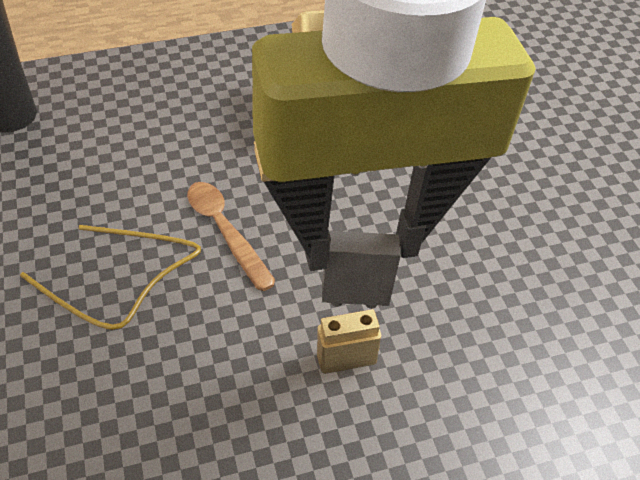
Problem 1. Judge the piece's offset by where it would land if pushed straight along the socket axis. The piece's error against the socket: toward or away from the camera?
Toward

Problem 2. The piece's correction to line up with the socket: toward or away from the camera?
Away

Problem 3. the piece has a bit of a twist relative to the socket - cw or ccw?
cw

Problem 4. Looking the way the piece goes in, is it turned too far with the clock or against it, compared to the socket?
With it

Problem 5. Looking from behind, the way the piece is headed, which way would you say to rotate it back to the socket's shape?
Counterclockwise.

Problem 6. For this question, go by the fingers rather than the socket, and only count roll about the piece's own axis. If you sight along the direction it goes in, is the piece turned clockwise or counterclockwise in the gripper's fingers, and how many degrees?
Clockwise, 14 degrees

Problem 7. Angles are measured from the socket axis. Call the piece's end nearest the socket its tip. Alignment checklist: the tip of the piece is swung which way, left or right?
left

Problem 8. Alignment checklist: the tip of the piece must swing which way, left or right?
right

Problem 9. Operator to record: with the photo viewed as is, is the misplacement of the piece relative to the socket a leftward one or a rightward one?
Rightward
